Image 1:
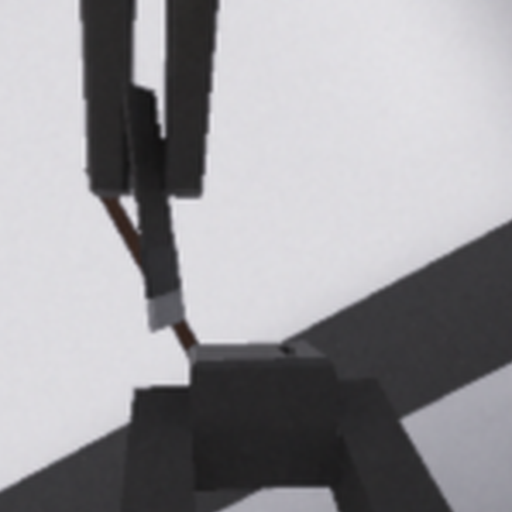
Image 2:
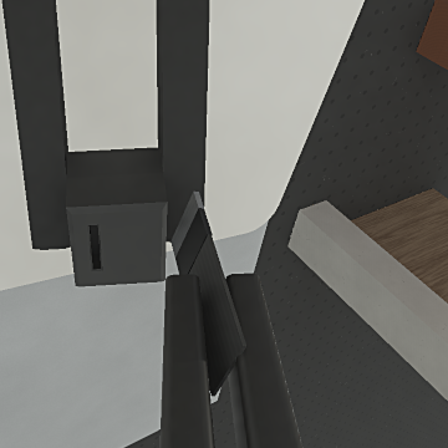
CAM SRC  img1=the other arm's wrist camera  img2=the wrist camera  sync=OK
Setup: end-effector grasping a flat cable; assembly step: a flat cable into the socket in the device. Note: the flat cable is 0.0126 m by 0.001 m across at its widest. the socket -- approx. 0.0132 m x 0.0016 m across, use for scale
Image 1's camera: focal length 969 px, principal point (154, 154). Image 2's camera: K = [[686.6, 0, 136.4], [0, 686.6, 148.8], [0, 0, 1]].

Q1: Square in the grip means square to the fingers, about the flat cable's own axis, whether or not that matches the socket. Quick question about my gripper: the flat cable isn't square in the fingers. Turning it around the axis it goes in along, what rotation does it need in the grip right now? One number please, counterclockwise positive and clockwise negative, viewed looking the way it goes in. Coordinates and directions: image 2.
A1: 17°

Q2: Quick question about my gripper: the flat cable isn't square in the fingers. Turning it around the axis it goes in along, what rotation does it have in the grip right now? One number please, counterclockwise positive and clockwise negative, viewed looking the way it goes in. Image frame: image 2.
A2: -17°

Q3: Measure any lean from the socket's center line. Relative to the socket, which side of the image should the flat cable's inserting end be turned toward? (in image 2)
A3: Right

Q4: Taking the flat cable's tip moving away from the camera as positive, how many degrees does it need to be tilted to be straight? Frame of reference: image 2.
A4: -2°

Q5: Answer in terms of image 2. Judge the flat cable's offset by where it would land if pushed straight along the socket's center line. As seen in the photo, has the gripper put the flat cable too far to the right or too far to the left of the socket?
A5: It has put it too far to the right.

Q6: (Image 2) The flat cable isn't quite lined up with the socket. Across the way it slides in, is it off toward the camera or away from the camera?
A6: toward

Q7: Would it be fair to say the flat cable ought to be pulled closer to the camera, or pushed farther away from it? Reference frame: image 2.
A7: pushed

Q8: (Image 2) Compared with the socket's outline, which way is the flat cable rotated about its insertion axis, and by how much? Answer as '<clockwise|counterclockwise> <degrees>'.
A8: clockwise 17

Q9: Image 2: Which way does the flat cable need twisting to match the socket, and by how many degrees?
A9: Counterclockwise, 17°

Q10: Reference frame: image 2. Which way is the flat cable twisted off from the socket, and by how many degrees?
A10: Clockwise, 17°
